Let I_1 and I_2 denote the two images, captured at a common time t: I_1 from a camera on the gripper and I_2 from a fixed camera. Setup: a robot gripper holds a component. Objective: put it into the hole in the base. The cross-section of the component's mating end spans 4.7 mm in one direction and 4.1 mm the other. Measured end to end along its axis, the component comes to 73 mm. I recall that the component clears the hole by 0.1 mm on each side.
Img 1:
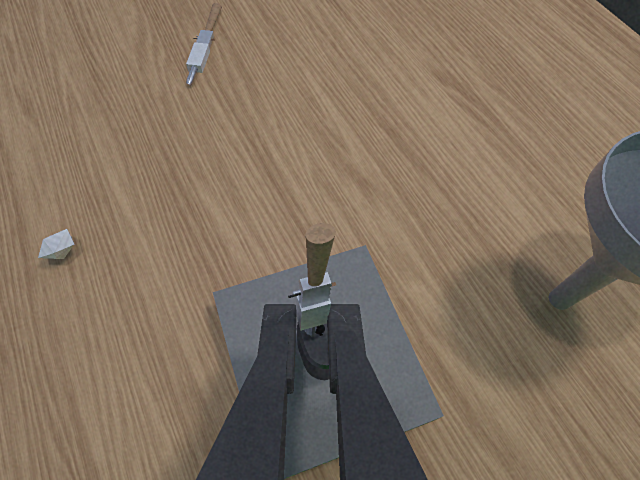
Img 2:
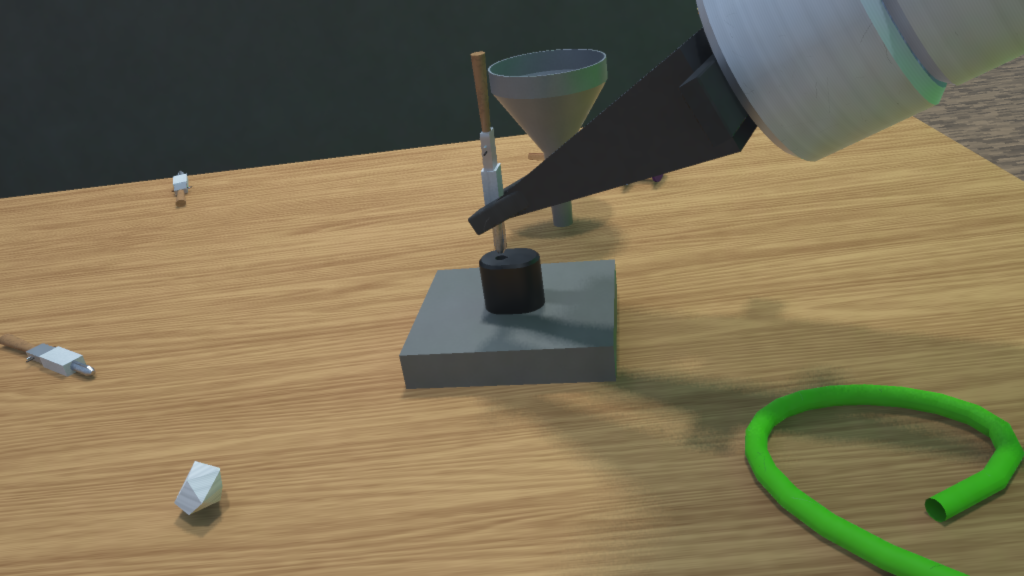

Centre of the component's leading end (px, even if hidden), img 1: (310, 331)
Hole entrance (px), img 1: (318, 328)
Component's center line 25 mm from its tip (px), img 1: (312, 308)
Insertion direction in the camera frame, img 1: [-0.02, 0.46, 0.89]
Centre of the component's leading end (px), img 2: (500, 252)
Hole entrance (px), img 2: (500, 257)
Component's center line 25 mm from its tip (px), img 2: (493, 189)
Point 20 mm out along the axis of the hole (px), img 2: (493, 208)
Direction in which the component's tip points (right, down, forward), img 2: [0.10, 0.89, 0.44]
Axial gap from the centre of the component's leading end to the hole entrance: 3.8 mm
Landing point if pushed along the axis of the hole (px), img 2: (501, 261)
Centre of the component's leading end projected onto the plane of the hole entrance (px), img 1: (310, 334)
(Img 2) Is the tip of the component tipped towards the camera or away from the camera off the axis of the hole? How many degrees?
0.3 degrees towards
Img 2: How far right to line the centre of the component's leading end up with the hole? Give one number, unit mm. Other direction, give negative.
-0.2
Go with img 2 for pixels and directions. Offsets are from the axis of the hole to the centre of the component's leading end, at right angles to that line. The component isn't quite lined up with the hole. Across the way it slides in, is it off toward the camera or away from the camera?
toward
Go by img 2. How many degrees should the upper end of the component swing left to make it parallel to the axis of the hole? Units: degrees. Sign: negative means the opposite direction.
1.4
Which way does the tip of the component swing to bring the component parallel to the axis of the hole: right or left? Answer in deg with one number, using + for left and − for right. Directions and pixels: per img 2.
-1.4
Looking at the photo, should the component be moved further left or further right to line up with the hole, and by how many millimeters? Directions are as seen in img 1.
Further right, 3.1 mm
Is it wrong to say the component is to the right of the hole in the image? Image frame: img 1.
Yes
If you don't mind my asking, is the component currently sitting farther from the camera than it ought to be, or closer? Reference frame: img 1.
closer
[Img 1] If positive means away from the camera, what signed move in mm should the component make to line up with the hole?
+2.3 mm
